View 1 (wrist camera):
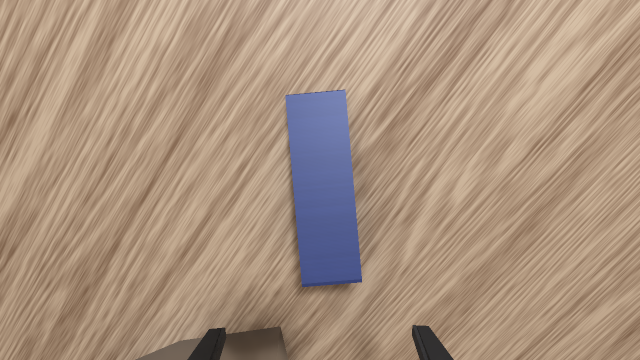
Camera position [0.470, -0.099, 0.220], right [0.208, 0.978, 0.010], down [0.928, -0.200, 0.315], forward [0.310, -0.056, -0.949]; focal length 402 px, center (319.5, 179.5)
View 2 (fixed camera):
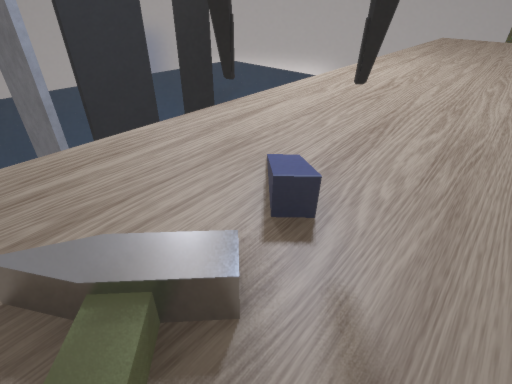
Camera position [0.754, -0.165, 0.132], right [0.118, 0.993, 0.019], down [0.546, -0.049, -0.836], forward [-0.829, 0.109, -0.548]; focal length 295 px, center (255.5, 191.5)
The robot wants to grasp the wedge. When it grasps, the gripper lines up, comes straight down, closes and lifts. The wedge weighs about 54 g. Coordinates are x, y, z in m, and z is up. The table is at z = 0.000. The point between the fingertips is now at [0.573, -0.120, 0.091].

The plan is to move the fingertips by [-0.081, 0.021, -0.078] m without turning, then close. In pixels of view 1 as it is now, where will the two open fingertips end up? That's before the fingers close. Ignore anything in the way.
[254, 90] and [396, 88]

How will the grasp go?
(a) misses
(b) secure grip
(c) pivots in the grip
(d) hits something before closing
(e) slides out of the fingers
a
